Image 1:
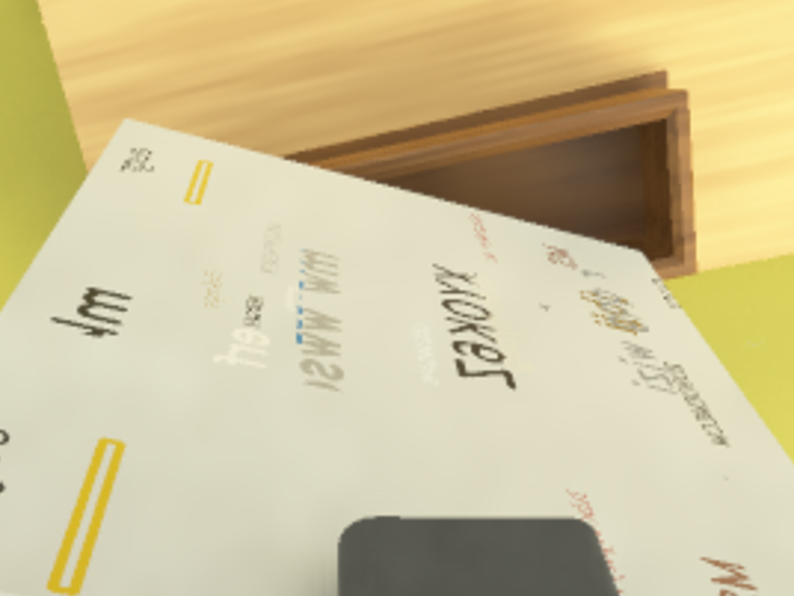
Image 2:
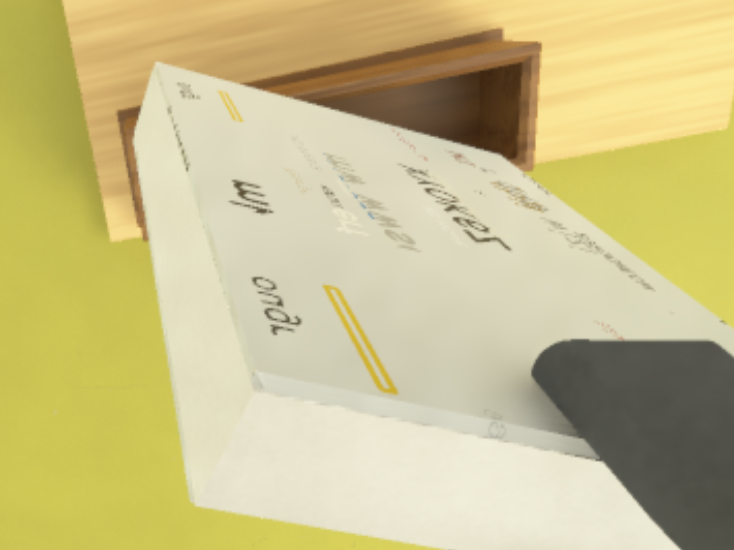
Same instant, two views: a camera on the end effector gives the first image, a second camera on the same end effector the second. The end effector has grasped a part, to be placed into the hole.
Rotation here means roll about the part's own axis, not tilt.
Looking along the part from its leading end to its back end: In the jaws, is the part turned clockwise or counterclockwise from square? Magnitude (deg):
counterclockwise, 14°

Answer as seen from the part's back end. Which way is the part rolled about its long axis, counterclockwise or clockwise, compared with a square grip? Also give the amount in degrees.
clockwise, 14°

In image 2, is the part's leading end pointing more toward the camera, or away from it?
away

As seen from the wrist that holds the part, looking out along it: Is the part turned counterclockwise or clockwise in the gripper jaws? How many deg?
clockwise, 14°

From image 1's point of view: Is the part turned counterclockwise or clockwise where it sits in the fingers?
clockwise

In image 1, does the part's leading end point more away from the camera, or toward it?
away
